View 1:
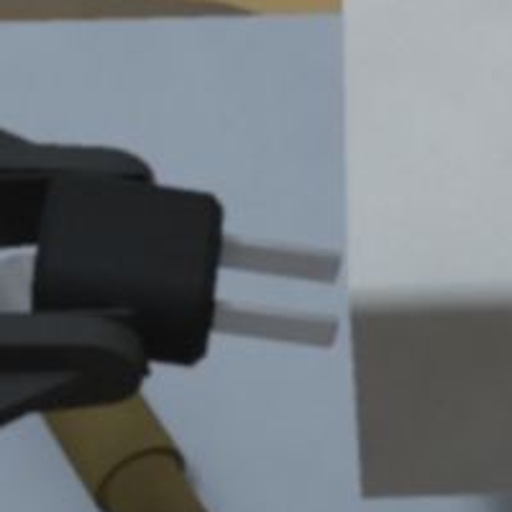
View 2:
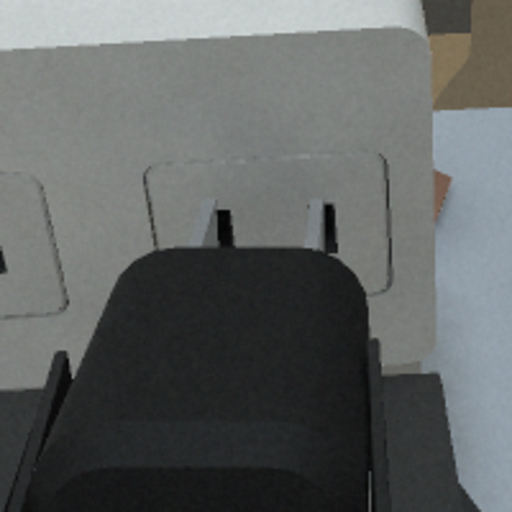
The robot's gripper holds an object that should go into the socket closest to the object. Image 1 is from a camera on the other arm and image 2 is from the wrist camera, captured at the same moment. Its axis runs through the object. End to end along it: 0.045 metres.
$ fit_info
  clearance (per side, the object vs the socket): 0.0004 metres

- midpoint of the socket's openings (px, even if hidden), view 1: [354, 319]
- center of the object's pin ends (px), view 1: [337, 299]
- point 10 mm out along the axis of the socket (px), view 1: [290, 321]
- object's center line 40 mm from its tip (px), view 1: [74, 261]
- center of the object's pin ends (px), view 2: [264, 220]
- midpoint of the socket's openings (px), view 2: [272, 232]
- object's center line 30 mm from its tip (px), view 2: [225, 409]
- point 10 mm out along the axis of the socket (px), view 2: [267, 298]
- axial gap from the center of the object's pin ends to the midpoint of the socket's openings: 2.5 mm
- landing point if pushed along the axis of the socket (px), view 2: [265, 205]
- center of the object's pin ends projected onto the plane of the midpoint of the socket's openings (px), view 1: [353, 299]
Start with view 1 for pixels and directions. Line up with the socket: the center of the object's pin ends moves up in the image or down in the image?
down
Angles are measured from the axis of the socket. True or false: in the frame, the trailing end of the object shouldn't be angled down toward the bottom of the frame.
False
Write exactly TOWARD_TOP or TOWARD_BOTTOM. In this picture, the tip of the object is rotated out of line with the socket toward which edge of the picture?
TOWARD_BOTTOM
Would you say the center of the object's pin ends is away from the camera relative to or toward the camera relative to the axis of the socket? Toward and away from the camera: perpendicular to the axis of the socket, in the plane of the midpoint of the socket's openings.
toward
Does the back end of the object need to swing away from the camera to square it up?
Yes
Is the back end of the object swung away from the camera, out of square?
No
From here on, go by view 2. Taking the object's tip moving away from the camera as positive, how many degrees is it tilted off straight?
12°
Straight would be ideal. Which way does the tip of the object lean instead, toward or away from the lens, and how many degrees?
Away from the lens, 12°
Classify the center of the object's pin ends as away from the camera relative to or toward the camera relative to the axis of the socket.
toward
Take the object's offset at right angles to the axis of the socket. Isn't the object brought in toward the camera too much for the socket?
Yes
